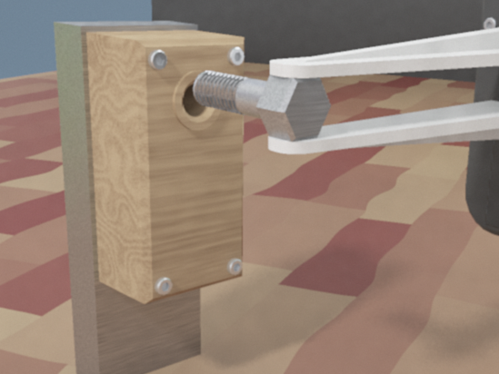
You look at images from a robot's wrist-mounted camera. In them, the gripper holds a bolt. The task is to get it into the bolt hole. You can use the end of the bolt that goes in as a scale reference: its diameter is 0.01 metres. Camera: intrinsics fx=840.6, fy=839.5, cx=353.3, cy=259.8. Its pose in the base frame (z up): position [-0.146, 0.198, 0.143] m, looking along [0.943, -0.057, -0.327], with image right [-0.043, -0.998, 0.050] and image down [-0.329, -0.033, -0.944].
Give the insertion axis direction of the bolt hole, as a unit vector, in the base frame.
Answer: [0.71, 0.70, 0.00]

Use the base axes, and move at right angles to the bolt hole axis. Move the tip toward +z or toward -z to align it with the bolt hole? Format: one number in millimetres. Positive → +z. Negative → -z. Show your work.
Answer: Move toward the bottom of the picture ≈ 3.9 mm, along [-0.16, 0.17, -0.97]
Move further from the camera ≈ 14.1 mm, along [0.68, -0.69, -0.23]
z: 3.9 × -0.97 + 14.1 × -0.23 = -7.0 mm
Answer: -7.0

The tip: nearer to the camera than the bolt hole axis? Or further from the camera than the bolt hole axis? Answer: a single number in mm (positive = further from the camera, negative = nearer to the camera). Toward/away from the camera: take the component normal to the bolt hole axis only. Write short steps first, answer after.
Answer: Tip at (206, 88), bolt hole at (199, 100)
Gap along the axis ≈ 20.2 mm
Pushed straight in, it lands at (163, 79)
Its miss has a component of 38.9 px nearer to the camera
Scale that way ≈ 2.76 px/mm
Offset = 38.9 / 2.76 = 14.1 mm
Answer: -14.1

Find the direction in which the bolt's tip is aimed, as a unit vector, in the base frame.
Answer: [0.71, 0.70, 0.00]

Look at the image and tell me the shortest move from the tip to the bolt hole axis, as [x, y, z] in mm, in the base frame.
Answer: [9.0, -9.1, -7.1]

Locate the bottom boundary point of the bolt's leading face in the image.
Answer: (203, 105)

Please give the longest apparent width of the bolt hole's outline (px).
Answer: 34

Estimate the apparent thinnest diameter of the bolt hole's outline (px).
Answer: 27

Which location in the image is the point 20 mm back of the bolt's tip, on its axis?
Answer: (254, 98)

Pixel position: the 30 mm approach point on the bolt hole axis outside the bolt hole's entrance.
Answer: (264, 115)

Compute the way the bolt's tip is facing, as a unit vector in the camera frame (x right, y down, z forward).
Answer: [-0.73, -0.26, 0.63]

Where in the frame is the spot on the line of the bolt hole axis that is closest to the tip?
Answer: (242, 110)
